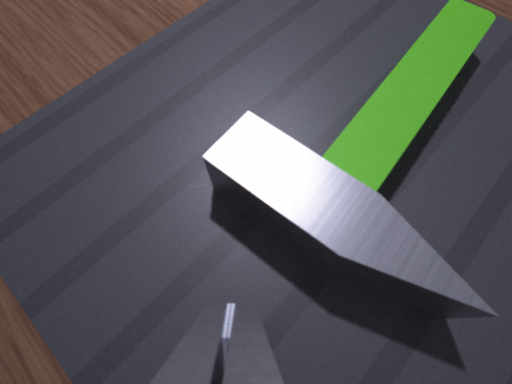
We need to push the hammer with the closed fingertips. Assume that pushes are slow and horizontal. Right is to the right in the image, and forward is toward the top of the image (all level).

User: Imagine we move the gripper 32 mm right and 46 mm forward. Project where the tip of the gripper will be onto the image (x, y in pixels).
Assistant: (311, 201)

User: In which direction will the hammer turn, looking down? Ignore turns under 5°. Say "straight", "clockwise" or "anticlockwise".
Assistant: straight

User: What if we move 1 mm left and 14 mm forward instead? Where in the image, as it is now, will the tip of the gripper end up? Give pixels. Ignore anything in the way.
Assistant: (230, 281)

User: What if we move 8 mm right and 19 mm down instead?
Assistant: (255, 321)
